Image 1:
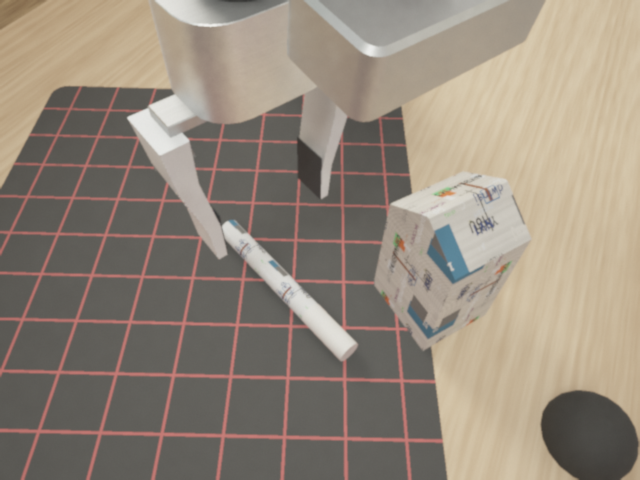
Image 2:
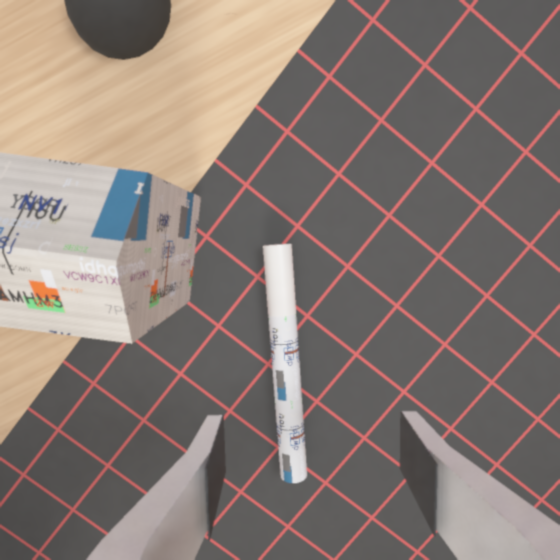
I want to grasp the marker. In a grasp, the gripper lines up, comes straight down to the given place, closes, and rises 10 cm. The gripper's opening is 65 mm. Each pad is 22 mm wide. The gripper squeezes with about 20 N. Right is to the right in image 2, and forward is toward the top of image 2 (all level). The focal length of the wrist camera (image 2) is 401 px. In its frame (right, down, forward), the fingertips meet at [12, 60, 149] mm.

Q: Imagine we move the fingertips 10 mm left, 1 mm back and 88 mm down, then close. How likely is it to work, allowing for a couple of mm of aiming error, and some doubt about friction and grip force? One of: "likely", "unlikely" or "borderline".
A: borderline

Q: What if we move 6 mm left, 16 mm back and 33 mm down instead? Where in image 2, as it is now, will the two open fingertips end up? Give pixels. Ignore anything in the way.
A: [223, 438] and [365, 435]
